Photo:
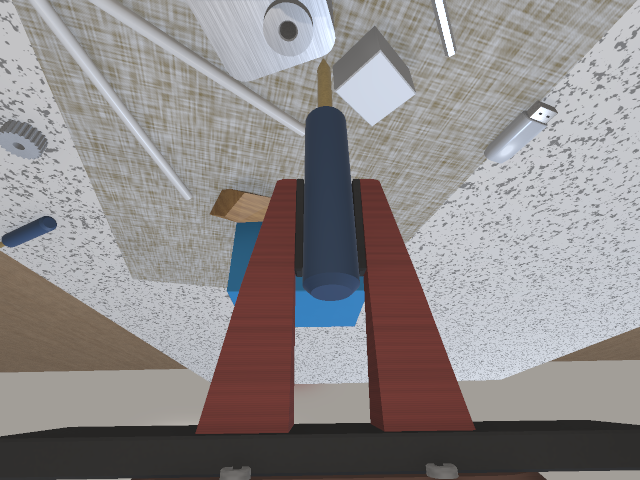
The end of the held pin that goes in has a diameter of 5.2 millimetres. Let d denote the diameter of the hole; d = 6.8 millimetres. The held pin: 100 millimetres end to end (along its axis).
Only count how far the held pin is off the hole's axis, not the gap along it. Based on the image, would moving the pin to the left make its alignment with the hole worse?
No

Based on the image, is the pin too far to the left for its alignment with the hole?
No

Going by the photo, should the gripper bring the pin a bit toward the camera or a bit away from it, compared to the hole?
A bit toward the camera, 3.8 mm.

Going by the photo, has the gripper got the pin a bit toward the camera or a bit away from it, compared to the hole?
A bit away from the camera, 3.8 mm.

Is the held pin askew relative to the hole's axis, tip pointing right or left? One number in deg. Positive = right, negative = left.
0

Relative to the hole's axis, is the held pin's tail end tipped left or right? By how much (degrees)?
0 degrees
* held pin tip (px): [323, 59]
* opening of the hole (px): [288, 31]
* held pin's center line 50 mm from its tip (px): [326, 146]
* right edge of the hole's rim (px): [296, 31]
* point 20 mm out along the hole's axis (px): [286, 57]
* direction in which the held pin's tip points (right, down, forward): [-0.01, -0.84, 0.54]
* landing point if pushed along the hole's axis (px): [322, 42]
